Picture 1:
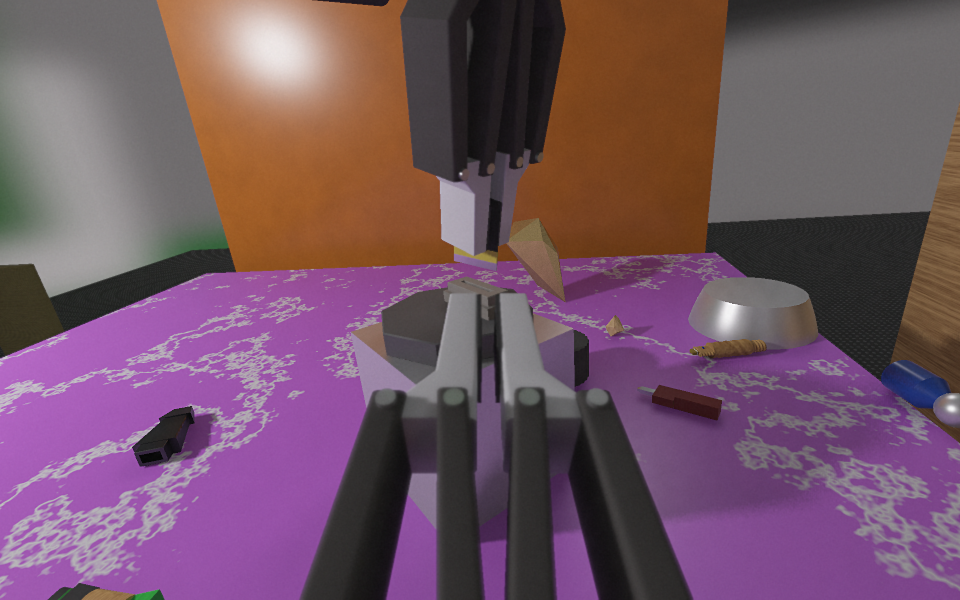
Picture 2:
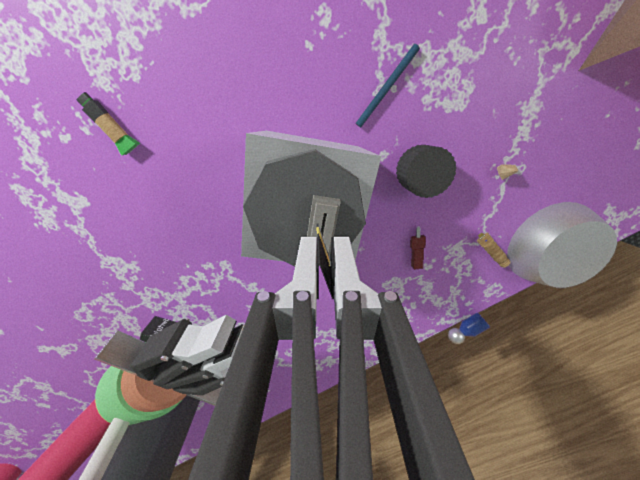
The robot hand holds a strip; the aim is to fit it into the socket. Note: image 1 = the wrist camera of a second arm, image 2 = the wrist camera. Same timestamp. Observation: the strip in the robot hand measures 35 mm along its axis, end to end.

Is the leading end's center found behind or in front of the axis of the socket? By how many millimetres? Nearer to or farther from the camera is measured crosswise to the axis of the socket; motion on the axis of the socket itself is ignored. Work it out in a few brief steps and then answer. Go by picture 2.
Picture 2: leading end at (323, 240), socket at (322, 232)
Picture 1: leading end at (475, 265), socket at (476, 285)
Let g be the gap along the axis, d the offset away from picture 2's camera, and s the offset to the right in picture 2
s ≈ -0.1 mm
In picture 2 it looks 4.7 mm out along the axis: 0.39 g + 0.92 d = 4.7
In picture 1 it looks 10.4 mm out along the axis: 0.95 g - 0.2 d + 0.24 s = 10.4
Solving: g = 11.1 mm, d = 0.4 mm
Answer: 0.4 mm behind

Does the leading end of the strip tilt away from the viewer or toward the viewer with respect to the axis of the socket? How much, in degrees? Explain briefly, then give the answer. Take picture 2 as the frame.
If it were straight, the strip would be seen about 25° from end-on
It's seen about 35° from end-on
Its tail end leans 35 - 25 = 10° away from the viewer, so its leading end points toward the viewer
Answer: 10° toward

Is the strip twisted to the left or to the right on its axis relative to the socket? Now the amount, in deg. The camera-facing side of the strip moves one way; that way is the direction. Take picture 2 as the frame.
26° left

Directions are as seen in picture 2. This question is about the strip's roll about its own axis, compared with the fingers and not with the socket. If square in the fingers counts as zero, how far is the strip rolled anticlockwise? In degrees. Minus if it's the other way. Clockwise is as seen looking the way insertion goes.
16

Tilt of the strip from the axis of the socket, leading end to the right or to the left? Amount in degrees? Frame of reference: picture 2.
2° right

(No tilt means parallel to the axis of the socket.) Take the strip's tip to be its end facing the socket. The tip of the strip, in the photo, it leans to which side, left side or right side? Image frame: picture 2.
right
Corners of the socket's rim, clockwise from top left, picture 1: (461, 281), (464, 280), (493, 290), (489, 291)
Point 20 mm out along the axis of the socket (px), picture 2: (324, 246)
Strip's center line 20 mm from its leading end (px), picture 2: (324, 262)
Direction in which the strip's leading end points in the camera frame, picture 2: [-0.04, -0.57, 0.82]
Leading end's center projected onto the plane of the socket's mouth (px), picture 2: (322, 233)
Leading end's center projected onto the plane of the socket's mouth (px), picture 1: (476, 286)
